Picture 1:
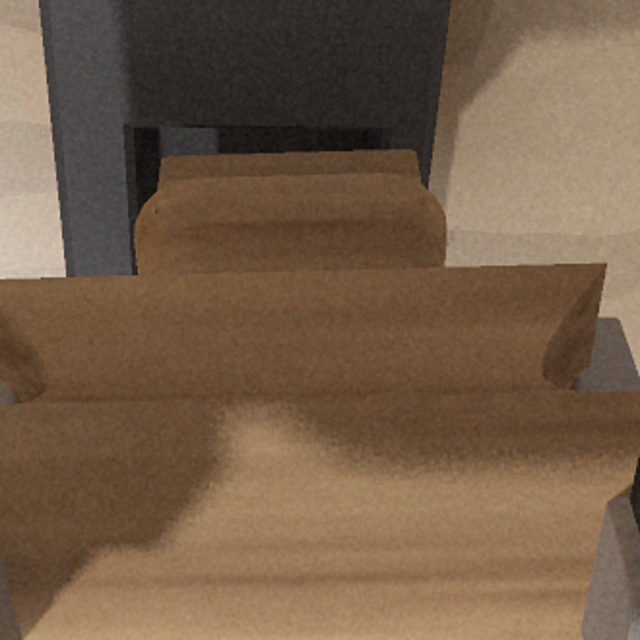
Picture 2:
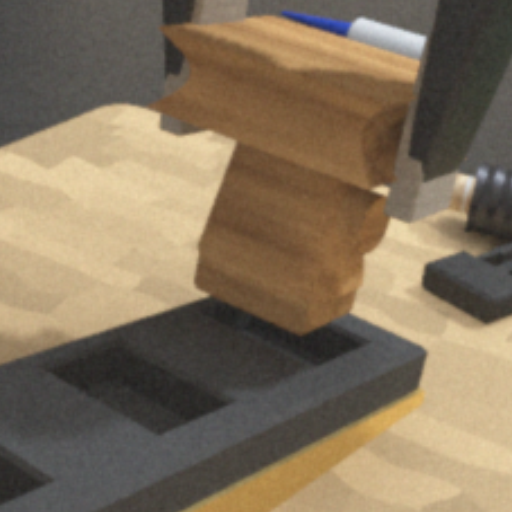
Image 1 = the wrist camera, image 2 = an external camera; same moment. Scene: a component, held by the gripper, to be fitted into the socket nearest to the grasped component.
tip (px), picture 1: (290, 224)
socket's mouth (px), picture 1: (256, 209)
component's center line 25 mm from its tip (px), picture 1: (293, 367)
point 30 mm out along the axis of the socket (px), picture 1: (254, 378)
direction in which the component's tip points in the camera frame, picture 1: [0.00, -0.64, 0.77]
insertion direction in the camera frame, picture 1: [0.00, -0.64, 0.77]
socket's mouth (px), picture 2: (285, 326)
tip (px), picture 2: (272, 301)
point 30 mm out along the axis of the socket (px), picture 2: (314, 190)
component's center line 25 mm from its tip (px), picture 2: (295, 187)
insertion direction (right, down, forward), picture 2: [-0.17, 0.89, 0.41]
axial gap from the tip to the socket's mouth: 4.4 mm
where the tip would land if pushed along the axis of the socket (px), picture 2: (268, 320)
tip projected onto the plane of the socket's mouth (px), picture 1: (289, 202)
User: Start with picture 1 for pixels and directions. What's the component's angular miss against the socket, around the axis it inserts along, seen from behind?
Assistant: 3 degrees counterclockwise
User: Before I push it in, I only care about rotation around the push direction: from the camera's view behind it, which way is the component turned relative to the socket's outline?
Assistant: Counterclockwise
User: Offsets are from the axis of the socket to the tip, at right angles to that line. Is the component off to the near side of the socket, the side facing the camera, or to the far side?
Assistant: near
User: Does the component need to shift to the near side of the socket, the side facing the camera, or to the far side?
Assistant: far
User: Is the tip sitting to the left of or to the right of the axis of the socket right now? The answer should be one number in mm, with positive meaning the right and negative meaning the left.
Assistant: 3.9
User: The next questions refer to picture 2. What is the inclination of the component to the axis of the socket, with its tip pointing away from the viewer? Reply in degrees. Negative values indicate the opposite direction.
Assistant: 0
